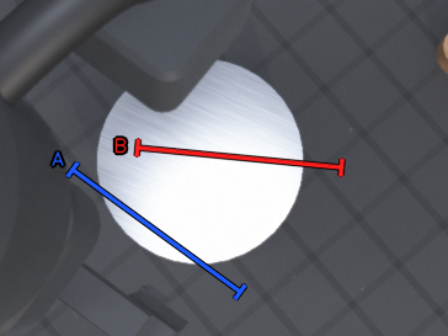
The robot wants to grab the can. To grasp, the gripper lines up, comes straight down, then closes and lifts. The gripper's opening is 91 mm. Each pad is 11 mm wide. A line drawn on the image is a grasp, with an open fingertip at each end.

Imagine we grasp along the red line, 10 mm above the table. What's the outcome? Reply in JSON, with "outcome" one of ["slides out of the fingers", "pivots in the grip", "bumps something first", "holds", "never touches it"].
{"outcome": "bumps something first"}
